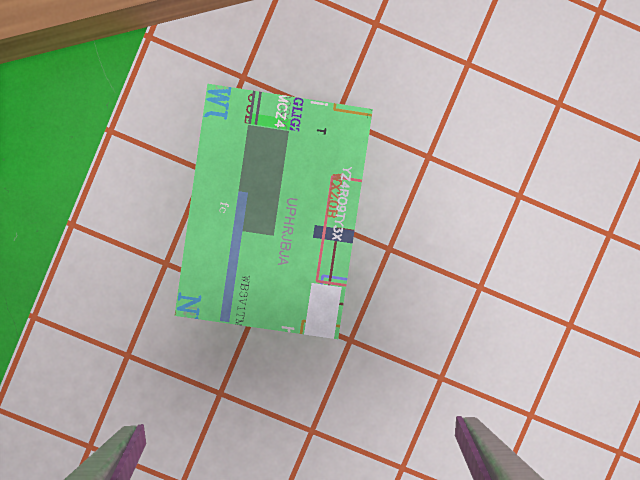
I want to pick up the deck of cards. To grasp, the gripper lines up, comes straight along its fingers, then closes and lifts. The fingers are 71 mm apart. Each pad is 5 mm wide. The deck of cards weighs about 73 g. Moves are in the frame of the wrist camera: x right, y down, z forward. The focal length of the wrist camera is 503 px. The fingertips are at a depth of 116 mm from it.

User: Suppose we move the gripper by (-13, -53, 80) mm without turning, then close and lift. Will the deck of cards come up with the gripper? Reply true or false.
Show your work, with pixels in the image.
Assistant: Open fingertips: (182, 217) and (365, 214)
Their height above the table: 8 mm
Way in: clear.
The fingers overlap it by 10 mm from their tips.
Width at the pads: 63 mm
Once gripped, the pads press on it about 10° from head-on.
Weight: about 73 g
Center of mass: (275, 213)
The pads can hold that.
Answer: true

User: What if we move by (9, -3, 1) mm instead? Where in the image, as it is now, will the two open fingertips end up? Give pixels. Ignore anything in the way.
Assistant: (188, 417) and (494, 409)

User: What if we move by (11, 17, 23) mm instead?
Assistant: (214, 464) and (472, 457)
